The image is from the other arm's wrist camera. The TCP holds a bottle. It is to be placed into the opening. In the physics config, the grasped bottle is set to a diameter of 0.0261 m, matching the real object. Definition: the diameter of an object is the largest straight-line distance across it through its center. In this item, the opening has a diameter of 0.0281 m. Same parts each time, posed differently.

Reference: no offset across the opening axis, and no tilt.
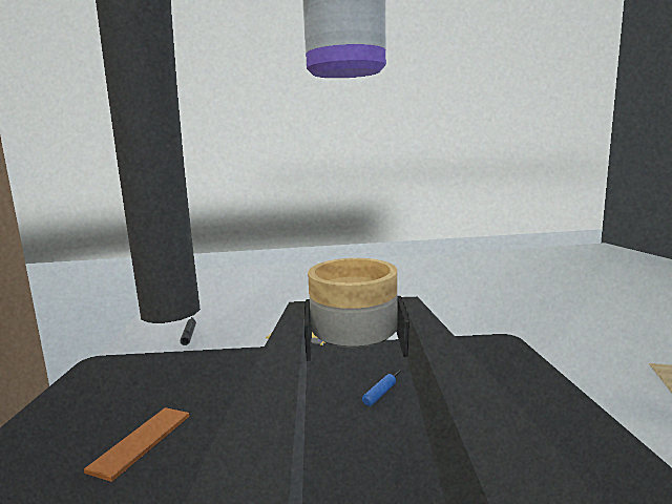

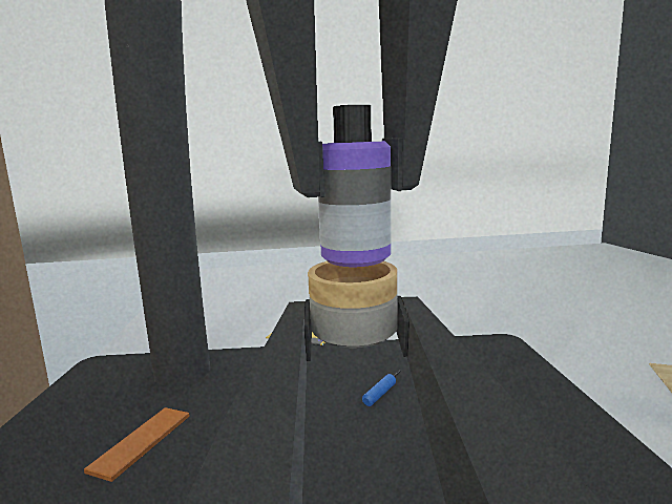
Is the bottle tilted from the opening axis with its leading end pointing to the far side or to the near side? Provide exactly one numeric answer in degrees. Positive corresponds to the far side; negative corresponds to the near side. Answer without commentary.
0

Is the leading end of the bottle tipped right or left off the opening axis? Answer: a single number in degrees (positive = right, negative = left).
0

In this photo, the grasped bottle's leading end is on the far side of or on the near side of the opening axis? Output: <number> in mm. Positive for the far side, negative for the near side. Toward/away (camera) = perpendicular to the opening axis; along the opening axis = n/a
2

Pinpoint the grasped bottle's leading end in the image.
[356, 258]

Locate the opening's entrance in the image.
[352, 270]

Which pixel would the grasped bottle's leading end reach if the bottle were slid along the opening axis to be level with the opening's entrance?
[356, 268]

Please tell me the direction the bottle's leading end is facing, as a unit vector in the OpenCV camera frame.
[0.04, 0.96, 0.26]

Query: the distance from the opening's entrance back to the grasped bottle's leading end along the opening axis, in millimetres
4 mm

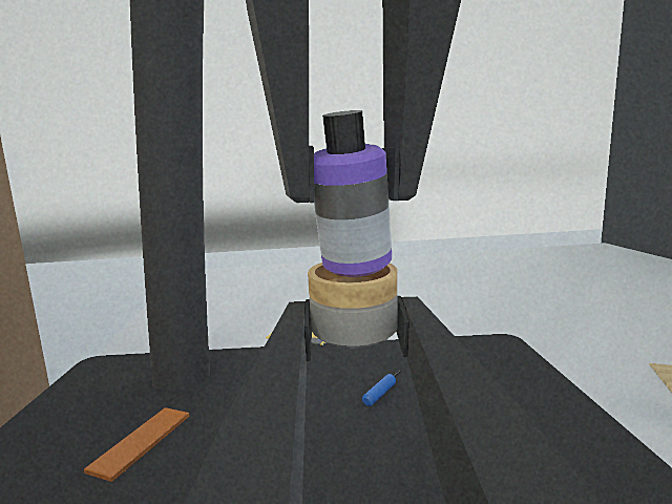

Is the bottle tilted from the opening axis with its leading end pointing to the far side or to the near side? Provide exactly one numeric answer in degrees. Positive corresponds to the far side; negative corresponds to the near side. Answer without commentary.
8

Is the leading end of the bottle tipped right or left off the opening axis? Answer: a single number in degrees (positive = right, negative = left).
4

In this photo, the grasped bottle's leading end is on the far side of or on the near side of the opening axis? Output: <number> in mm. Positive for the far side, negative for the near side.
1

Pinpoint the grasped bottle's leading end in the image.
[357, 263]

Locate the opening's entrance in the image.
[352, 270]

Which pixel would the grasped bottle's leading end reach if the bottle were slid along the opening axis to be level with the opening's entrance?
[357, 268]

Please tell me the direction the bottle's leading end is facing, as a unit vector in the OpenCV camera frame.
[0.11, 0.91, 0.39]

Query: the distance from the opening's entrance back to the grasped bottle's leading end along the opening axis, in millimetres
2 mm
